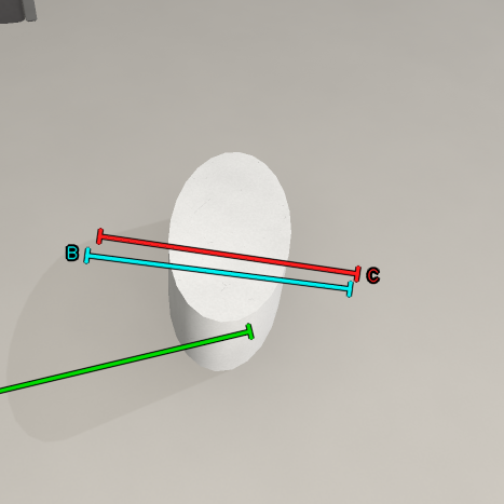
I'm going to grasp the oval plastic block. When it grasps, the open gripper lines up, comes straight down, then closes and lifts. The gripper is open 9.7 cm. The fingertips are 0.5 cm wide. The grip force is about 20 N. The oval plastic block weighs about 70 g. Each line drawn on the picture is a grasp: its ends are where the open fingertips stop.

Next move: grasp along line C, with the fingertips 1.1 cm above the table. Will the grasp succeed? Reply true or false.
true
